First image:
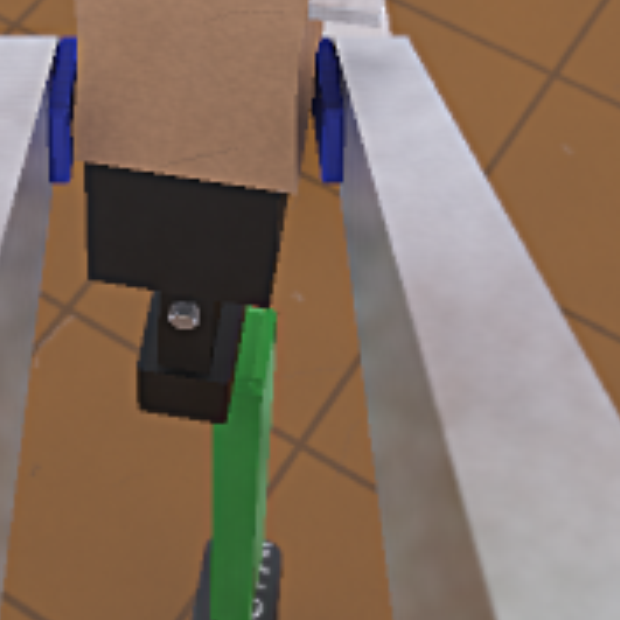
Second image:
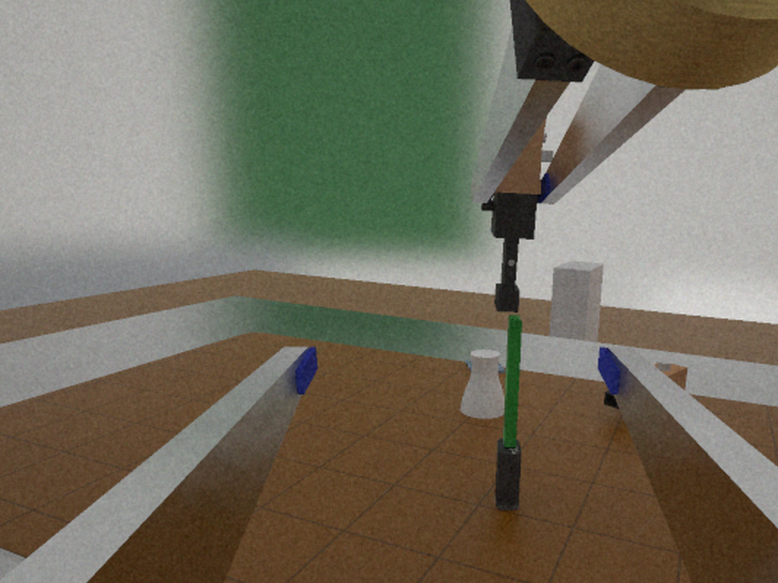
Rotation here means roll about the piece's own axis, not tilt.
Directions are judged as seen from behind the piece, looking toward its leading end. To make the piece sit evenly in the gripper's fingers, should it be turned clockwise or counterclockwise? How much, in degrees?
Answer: Counterclockwise, 10°
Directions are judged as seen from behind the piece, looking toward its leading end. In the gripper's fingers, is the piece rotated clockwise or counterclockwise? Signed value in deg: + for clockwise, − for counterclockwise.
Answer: 10
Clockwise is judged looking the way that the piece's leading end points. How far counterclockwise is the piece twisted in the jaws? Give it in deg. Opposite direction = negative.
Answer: -10
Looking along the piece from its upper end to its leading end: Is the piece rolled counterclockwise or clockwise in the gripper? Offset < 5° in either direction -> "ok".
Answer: Clockwise
